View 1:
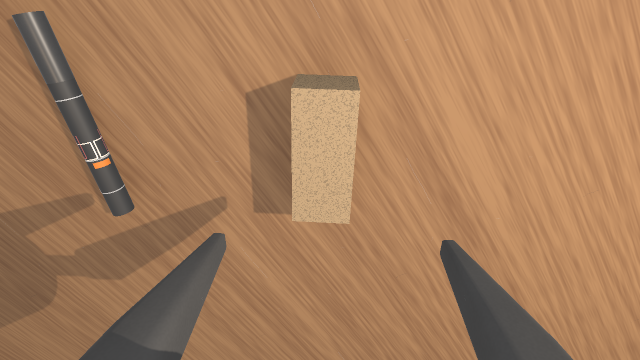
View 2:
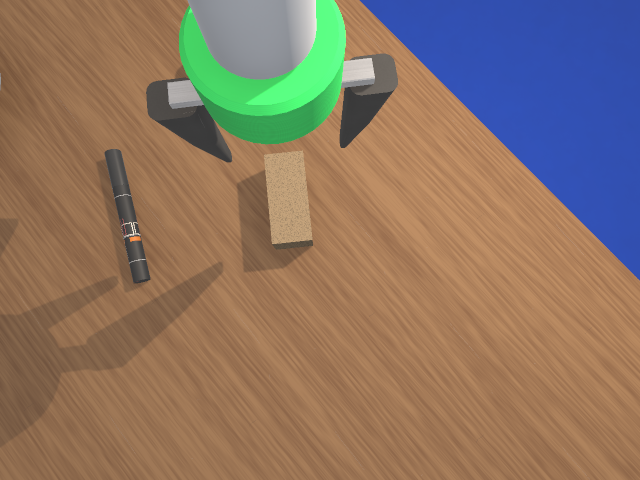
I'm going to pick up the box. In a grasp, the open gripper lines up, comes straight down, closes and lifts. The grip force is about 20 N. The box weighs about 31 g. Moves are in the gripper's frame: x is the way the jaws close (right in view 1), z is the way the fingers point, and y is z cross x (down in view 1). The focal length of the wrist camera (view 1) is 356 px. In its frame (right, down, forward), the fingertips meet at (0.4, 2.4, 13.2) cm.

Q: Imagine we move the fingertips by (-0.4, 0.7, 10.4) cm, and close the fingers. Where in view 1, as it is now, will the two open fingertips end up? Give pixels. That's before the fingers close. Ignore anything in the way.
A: (266, 149) and (391, 152)

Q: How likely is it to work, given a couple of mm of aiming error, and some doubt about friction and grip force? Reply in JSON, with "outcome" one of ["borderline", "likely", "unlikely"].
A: {"outcome": "likely"}
